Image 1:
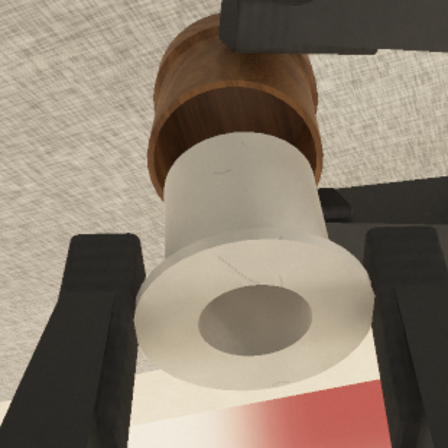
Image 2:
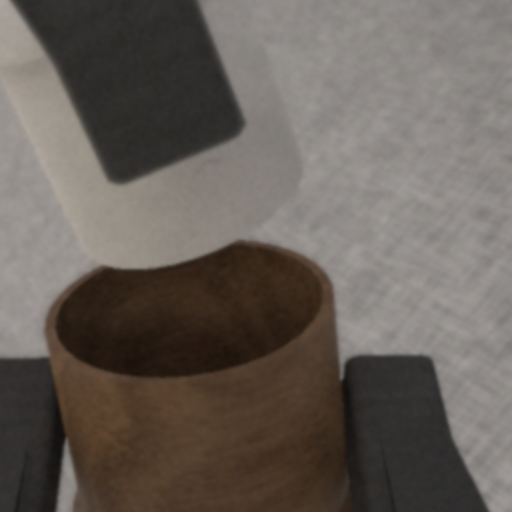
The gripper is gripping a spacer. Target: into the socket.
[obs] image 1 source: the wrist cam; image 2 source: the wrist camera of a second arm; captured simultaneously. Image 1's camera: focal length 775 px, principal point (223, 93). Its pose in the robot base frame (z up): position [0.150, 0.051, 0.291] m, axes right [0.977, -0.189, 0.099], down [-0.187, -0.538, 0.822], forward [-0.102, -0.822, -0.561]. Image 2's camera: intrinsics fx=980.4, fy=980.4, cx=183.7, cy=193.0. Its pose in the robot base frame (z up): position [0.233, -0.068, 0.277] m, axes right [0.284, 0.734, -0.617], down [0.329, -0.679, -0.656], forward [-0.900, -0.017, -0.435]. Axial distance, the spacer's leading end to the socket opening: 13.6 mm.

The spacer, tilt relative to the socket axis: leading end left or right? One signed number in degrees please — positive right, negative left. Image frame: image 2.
+13
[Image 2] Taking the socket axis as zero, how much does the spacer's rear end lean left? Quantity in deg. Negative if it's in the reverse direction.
+13
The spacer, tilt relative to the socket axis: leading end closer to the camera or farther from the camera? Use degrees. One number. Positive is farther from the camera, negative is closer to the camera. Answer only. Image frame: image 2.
+5
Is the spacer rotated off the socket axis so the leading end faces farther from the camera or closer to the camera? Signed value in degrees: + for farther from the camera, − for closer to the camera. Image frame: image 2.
+5
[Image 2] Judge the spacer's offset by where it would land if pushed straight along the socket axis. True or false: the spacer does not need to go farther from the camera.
False
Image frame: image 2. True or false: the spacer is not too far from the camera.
True
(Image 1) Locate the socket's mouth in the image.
(235, 161)
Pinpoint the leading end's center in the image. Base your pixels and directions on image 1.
(239, 189)
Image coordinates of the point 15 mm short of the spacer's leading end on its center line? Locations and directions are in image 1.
(247, 255)
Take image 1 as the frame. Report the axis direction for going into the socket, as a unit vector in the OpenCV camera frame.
[0.02, -0.41, 0.91]
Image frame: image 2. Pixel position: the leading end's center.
(190, 195)
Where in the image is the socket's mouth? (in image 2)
(188, 302)
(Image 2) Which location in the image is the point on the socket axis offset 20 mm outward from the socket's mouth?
(164, 141)
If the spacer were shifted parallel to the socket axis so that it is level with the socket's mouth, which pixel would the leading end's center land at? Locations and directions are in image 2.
(204, 303)
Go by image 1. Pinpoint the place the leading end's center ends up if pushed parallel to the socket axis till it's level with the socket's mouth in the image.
(239, 152)
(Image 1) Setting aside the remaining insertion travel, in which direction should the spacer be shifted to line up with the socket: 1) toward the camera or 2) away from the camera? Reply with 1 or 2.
2
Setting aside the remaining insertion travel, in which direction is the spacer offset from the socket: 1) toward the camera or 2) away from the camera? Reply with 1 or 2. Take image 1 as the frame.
1
